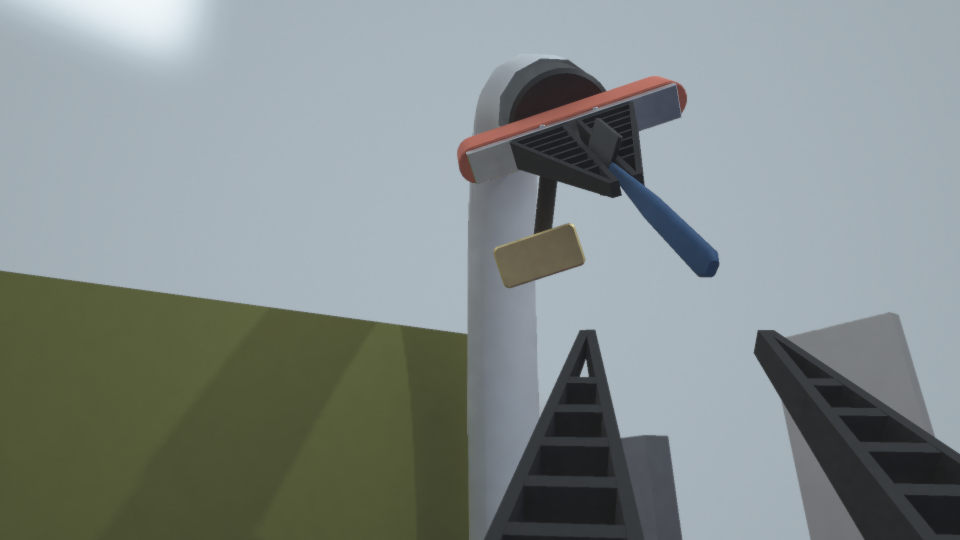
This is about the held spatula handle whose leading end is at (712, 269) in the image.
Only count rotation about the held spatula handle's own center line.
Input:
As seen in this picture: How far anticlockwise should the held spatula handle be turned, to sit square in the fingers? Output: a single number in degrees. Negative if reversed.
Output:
28.6
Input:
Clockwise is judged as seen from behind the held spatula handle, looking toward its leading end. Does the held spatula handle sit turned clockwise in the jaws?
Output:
No
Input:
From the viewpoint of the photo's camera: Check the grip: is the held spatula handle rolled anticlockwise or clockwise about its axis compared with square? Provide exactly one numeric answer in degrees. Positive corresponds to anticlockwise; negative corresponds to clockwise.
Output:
-28.6
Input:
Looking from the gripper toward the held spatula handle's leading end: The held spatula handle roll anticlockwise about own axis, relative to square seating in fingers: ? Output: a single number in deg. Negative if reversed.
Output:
28.6
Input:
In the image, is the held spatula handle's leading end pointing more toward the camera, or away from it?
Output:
Toward
